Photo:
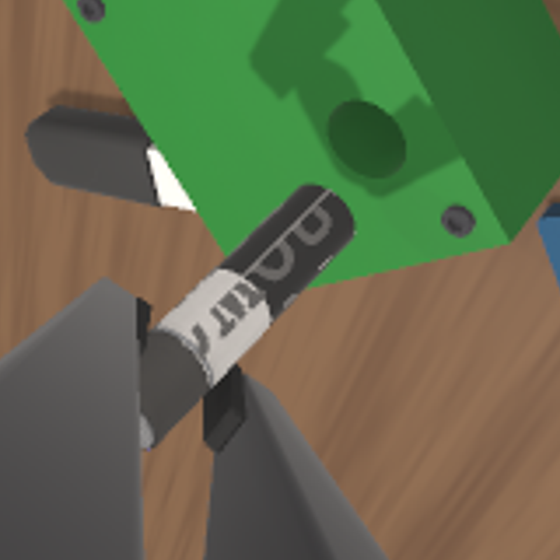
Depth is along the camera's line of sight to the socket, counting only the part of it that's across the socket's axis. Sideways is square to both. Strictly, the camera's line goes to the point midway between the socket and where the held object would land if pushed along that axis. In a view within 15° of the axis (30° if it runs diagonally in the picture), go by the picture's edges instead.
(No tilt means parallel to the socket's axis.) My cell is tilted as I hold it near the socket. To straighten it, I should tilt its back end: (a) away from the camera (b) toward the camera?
b
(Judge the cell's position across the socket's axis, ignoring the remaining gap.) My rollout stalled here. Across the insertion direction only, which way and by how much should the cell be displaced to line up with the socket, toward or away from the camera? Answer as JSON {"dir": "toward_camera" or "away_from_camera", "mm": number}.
{"dir": "toward_camera", "mm": 5.2}
